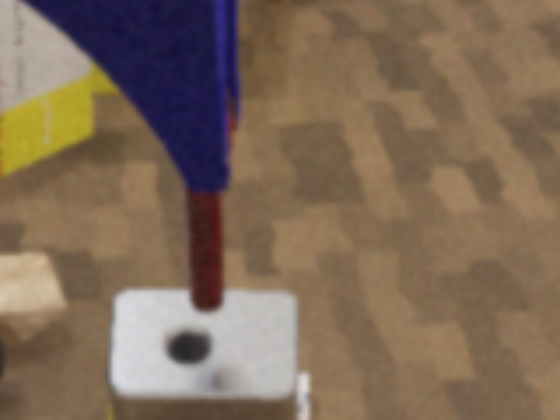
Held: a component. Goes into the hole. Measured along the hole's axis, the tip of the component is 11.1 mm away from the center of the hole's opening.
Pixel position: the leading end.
(207, 301)
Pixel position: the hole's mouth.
(188, 344)
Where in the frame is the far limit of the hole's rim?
(187, 327)
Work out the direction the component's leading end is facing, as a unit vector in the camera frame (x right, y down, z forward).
[0.08, 0.61, 0.79]
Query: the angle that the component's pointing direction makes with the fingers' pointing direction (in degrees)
10 deg
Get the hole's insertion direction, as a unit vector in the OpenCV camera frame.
[0.08, 0.61, 0.79]
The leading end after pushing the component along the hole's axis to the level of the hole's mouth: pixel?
(208, 340)
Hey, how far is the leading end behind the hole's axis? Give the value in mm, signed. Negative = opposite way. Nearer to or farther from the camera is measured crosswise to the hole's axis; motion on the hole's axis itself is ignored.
0.8
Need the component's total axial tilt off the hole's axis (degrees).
0 deg
